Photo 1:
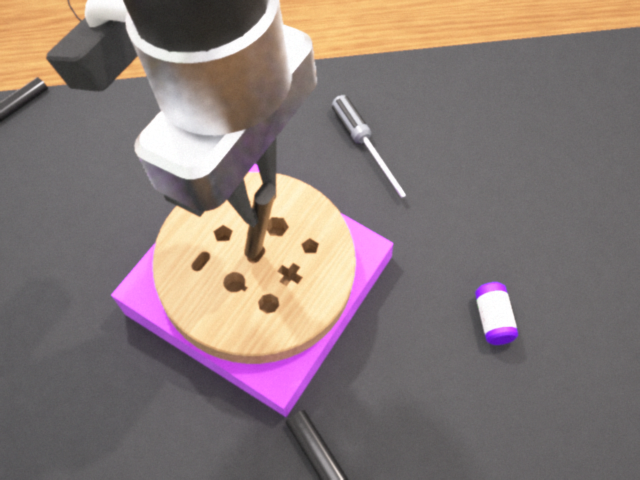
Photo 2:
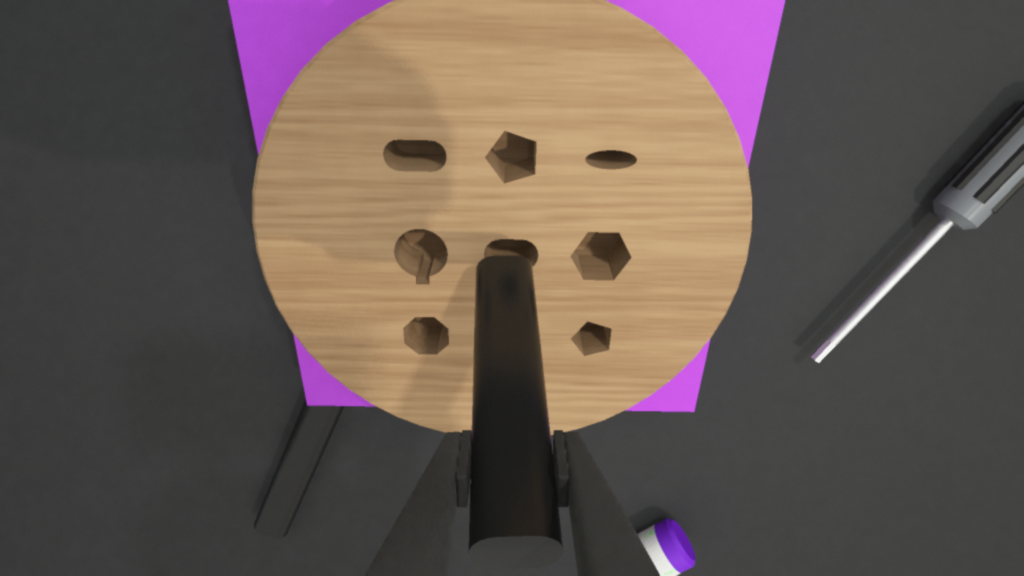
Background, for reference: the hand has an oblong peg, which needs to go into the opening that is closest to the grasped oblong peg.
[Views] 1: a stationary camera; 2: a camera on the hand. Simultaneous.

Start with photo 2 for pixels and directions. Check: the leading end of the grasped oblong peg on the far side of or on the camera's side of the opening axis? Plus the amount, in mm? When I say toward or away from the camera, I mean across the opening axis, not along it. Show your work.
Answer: Photo 2: tip at (504, 270), opening at (511, 255)
Photo 1: tip at (253, 248), opening at (256, 253)
Let g be the gap along the axis, d the offset away from photo 2's camera, and s the offset to the right in photo 2
s ≈ -2.0 mm
In photo 2 it looks 4.6 mm out along the axis: 0.44 g + 0.9 d + 0.01 s = 4.6
In photo 1 it looks 3.9 mm out along the axis: 0.43 g - 0.58 d + 0.69 s = 3.9
Solving: g = 11.6 mm, d = -0.5 mm
Answer: camera's side, 0.5 mm
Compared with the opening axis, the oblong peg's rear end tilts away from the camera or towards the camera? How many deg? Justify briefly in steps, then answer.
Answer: Tip at (504, 270)
50 mm back along its center line: (509, 394)
If it were straight, that would be at (500, 373)
The difference has a component of 22.4 px away from the camera
At about 3.49 px/mm, that's 22.4 / 3.49 = 6.4 mm
Its rear end leans asin(6.4 / 50) = 7° that way, so its tip points towards the camera
Answer: away, 7°
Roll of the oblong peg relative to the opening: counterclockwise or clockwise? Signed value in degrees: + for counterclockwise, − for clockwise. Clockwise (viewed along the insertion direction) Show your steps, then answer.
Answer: Across its tip, its midline runs from (476, 271) to (532, 270)
Matched to the opening, that would run from (476, 270) to (532, 270)
So it's rolled about 1° counterclockwise
Answer: +1
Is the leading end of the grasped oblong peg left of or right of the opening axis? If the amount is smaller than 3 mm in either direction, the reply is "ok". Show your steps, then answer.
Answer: Tip at (504, 270), opening at (511, 255)
Gap along the axis ≈ 11.6 mm
Pushed straight in, it lands at (504, 253)
Its miss has a component of 6.4 px left
Scale that way ≈ 3.18 px/mm
Offset = 6.4 / 3.18 = 2.0 mm
Answer: ok
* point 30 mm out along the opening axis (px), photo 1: (254, 236)
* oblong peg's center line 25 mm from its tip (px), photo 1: (256, 235)
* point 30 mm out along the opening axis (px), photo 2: (510, 303)
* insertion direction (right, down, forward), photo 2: [0.00, -0.49, 0.87]
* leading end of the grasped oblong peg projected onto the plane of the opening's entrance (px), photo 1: (254, 255)
